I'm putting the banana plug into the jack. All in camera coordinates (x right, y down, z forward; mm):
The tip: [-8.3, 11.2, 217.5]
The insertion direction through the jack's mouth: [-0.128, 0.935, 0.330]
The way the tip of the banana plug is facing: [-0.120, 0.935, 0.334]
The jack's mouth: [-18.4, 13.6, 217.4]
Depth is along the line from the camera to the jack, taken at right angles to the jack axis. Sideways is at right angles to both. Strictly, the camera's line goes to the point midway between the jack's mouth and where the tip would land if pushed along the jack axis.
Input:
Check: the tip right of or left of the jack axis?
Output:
right

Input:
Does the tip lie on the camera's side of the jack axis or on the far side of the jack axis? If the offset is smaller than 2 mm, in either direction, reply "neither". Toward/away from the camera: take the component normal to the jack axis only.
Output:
neither

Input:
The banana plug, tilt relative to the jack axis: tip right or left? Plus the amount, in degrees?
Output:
right, 0.5°
